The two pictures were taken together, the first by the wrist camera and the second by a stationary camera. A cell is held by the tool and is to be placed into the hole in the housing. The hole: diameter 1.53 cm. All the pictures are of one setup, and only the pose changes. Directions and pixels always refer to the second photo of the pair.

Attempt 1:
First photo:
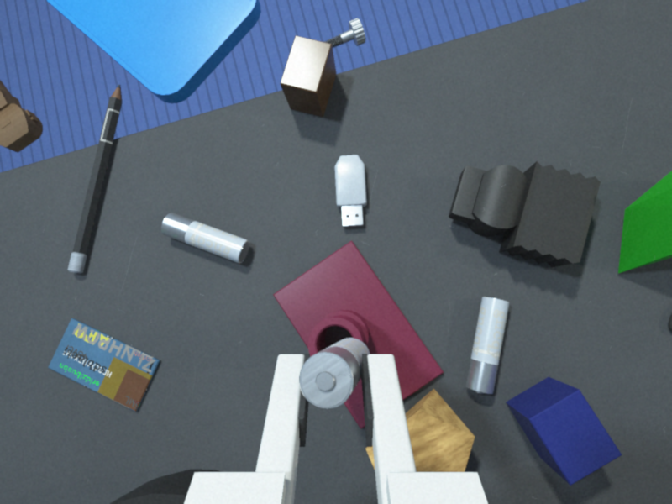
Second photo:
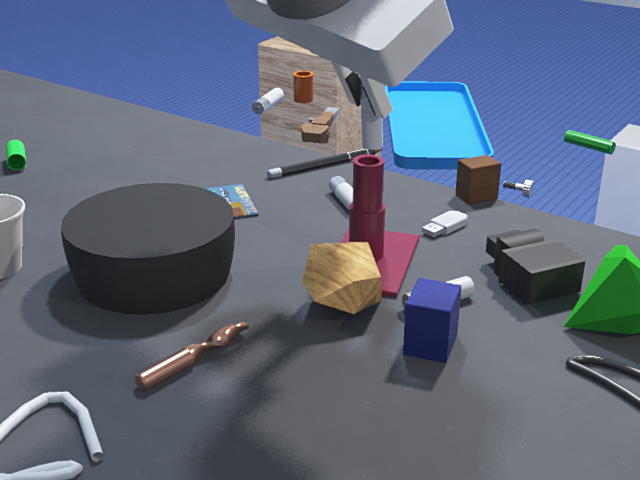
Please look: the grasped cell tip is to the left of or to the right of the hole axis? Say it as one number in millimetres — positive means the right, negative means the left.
+2
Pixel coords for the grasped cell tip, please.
(372, 146)
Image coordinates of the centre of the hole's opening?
(368, 160)
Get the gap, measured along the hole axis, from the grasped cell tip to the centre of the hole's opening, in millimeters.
13

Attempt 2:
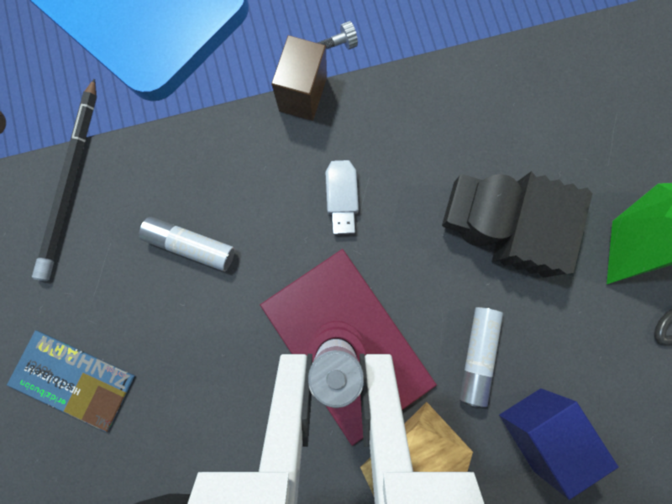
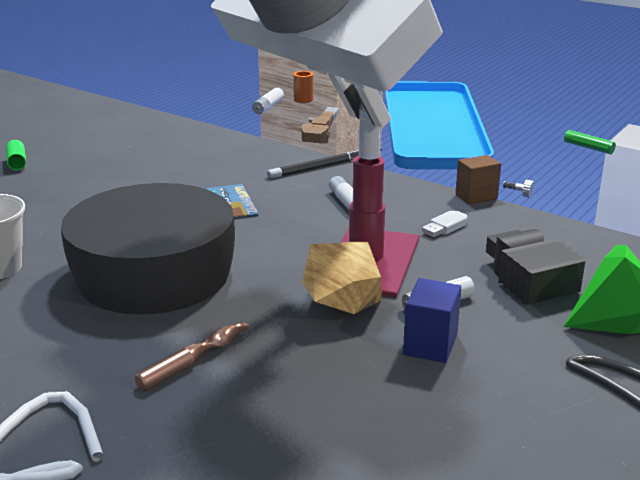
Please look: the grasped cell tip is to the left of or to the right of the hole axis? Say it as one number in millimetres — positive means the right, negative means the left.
0
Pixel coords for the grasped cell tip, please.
(368, 155)
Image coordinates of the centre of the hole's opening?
(368, 160)
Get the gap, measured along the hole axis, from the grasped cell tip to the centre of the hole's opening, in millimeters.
3
